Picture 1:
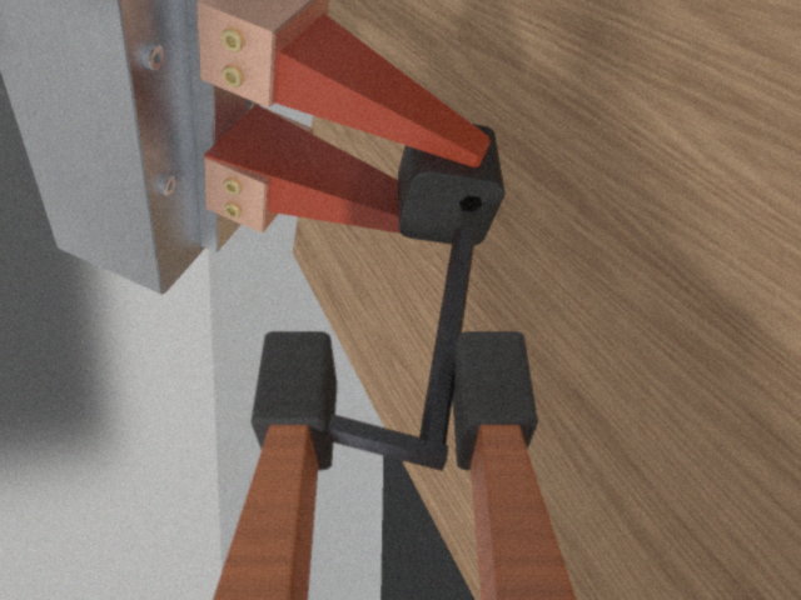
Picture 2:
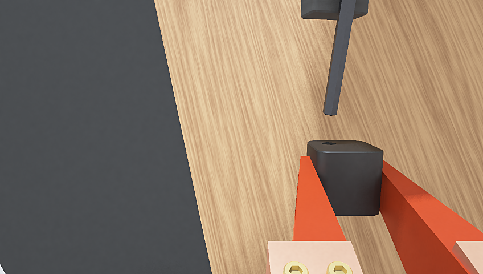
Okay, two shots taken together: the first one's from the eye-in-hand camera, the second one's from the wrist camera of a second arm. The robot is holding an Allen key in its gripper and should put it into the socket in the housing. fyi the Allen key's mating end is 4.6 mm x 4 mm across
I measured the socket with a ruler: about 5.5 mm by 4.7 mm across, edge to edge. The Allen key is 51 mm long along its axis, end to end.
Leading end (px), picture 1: [464, 232]
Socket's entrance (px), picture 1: [470, 204]
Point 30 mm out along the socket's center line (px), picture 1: [483, 313]
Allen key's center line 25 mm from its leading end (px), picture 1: [449, 332]
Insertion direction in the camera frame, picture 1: [0.00, -0.78, 0.63]
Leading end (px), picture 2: [329, 114]
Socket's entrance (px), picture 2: [329, 143]
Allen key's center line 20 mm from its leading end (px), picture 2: [339, 50]
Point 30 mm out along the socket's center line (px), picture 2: [333, 51]
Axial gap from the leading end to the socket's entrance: 10.1 mm
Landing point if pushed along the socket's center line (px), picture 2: [328, 144]
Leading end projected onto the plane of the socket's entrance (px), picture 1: [461, 199]
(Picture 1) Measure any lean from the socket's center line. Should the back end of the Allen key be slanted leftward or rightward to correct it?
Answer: It should be slanted rightward.
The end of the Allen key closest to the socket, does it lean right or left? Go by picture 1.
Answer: It leans right.
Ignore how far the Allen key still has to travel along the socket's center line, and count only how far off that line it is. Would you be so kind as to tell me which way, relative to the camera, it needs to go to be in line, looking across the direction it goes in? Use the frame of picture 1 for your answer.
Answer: Away from the camera
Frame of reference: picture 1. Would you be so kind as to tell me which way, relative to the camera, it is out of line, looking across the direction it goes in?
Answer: Toward the camera
